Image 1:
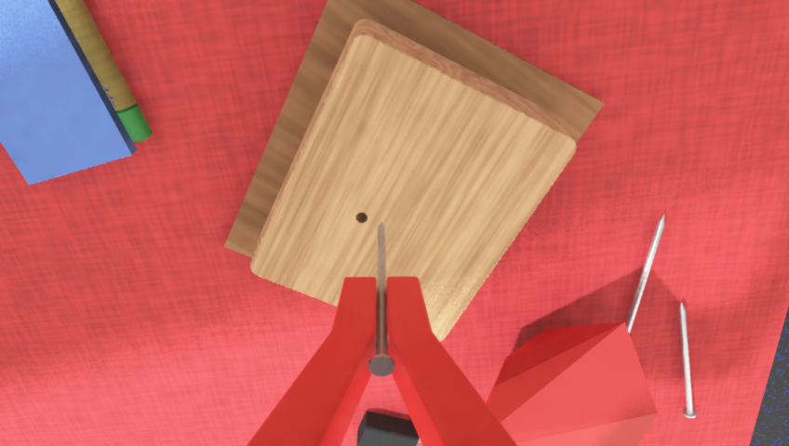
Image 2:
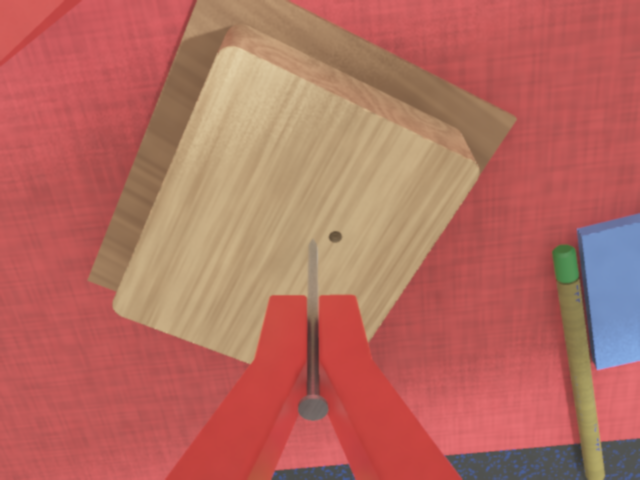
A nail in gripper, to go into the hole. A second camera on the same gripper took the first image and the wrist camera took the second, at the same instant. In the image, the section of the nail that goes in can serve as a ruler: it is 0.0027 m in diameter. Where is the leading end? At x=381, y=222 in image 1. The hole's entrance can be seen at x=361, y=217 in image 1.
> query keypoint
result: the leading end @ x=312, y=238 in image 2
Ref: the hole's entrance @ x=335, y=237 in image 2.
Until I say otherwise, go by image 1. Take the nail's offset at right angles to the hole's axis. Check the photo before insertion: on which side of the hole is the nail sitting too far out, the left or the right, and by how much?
The right, 6.5 mm

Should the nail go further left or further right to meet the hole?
left

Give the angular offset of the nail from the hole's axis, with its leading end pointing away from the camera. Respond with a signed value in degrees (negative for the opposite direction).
0

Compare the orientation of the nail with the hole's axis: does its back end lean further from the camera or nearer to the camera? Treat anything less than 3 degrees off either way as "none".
none
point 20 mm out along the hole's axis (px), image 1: x=359, y=249
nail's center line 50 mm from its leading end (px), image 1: x=381, y=317
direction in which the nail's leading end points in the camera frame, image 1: [-0.01, -0.50, 0.87]
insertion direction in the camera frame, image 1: [-0.01, -0.50, 0.87]
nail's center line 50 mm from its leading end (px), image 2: x=313, y=351
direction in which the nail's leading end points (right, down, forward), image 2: [-0.01, -0.50, 0.87]
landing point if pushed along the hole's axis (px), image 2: x=312, y=235
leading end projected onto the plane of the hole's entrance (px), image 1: x=381, y=219
